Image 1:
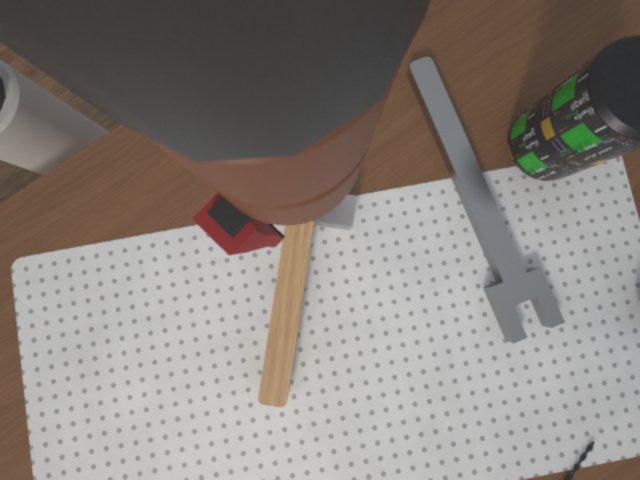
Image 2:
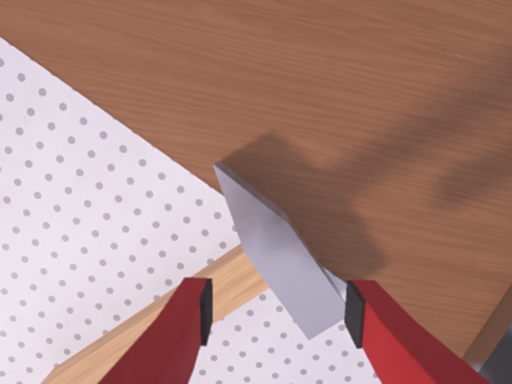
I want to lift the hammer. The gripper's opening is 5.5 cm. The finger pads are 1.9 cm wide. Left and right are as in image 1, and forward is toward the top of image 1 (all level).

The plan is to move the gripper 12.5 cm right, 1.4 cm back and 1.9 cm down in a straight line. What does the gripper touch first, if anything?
Nothing
